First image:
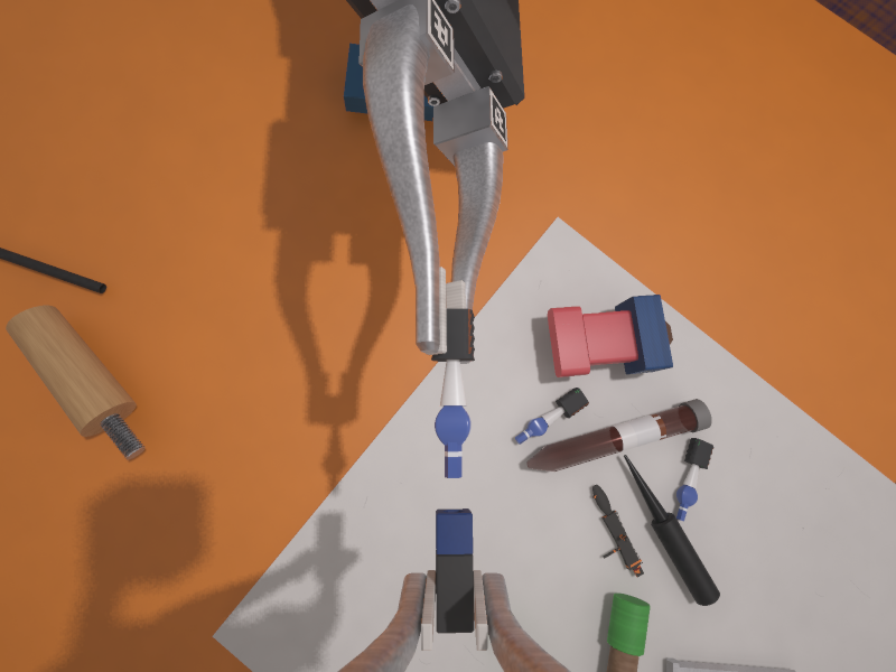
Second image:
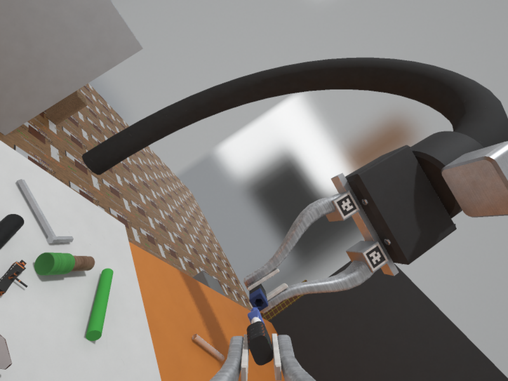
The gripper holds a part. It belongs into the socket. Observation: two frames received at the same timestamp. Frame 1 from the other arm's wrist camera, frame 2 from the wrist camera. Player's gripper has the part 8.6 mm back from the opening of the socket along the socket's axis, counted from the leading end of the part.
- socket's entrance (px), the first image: [453, 511]
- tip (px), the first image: [453, 477]
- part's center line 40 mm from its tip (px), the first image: [453, 338]
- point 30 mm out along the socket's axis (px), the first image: [452, 400]
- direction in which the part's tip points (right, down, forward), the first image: [0.00, 0.99, -0.17]
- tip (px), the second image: [254, 311]
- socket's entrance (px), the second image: [258, 303]
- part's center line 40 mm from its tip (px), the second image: [259, 341]
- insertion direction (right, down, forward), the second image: [-0.03, 0.06, 1.00]
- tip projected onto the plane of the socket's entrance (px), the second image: [254, 305]
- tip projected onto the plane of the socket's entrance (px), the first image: [453, 509]
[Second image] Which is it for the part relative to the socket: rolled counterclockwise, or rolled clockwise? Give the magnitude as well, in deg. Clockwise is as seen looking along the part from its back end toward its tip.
Hard to tell from this view: somewhere between 12 degrees clockwise and 18 degrees counterclockwise. I'd look again from closer, or from another side.
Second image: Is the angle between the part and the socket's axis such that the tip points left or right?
left
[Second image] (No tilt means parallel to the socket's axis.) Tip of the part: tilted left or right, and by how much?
Left by 2°
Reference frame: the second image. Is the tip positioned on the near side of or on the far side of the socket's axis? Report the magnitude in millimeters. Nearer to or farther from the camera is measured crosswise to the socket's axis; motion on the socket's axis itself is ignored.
far side, 1.4 mm
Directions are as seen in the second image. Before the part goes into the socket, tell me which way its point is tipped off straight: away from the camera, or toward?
Away
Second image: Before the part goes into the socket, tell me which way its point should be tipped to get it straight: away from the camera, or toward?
Toward
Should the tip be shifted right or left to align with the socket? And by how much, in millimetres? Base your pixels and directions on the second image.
right, 2.9 mm
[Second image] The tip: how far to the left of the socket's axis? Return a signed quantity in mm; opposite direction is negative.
+2.9
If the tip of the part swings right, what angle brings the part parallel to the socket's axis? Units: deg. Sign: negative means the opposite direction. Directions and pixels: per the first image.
+1
